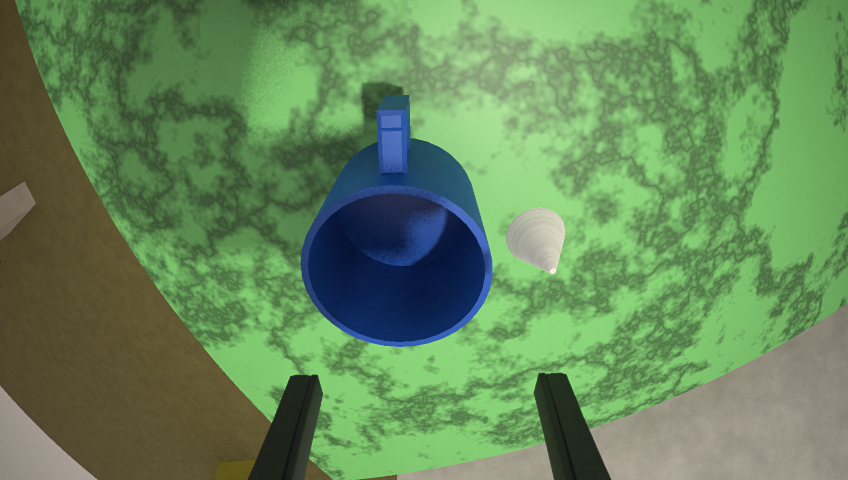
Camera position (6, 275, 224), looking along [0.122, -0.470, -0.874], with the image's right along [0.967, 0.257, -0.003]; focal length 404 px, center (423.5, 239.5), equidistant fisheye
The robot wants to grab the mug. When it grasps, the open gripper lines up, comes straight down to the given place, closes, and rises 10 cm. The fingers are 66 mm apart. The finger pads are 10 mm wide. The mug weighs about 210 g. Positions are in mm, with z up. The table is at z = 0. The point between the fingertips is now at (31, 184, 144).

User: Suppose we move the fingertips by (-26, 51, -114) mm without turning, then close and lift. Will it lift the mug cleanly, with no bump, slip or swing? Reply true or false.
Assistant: true

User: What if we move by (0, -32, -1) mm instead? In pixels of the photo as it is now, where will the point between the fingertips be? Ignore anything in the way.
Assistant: (404, 438)

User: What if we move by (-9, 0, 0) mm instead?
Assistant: (399, 381)
